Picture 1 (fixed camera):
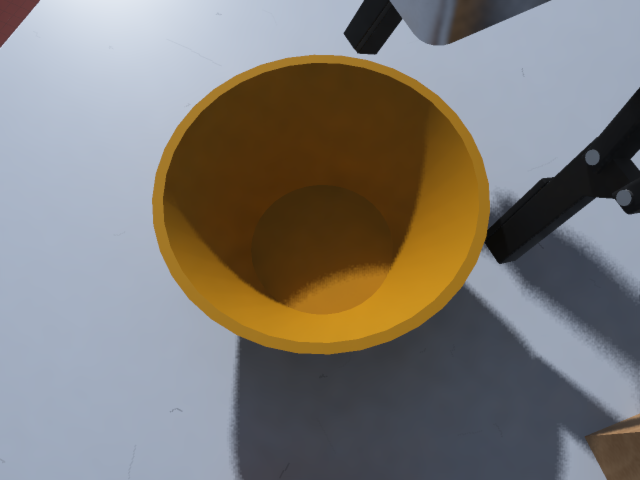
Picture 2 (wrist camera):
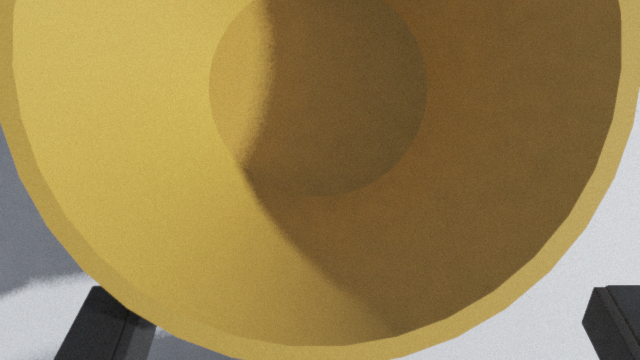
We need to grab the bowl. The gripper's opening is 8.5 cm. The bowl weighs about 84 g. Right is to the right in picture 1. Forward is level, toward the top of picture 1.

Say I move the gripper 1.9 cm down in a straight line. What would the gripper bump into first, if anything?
Nothing
